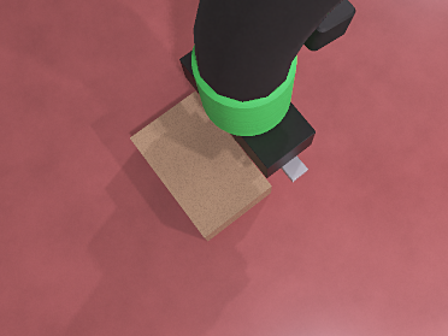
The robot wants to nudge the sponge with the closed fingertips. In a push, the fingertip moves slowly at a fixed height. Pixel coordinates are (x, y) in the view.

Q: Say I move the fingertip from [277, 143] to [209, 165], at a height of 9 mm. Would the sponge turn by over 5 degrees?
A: No
